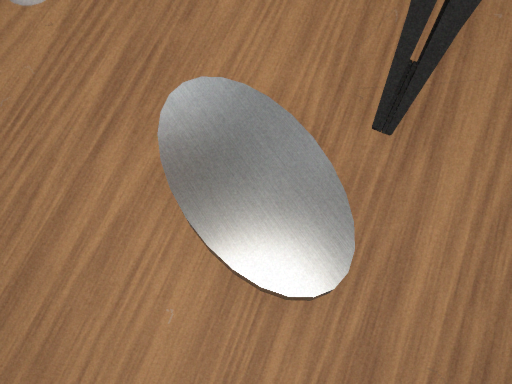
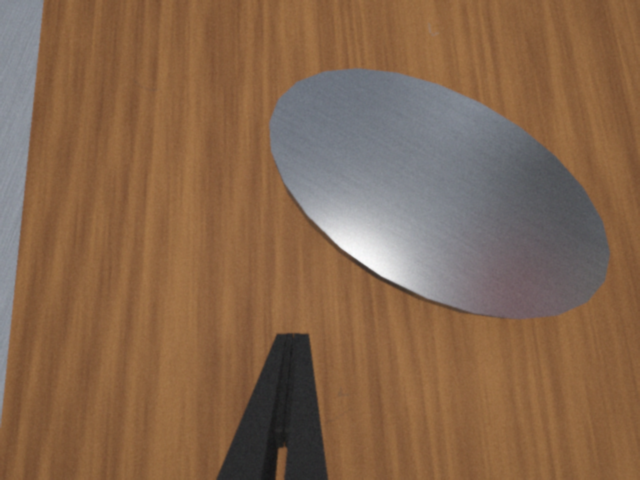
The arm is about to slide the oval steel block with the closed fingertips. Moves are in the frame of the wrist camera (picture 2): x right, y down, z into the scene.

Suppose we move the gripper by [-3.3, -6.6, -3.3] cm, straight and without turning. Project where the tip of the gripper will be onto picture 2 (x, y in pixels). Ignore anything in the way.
[143, 96]

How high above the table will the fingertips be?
5.2 cm

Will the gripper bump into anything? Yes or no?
No
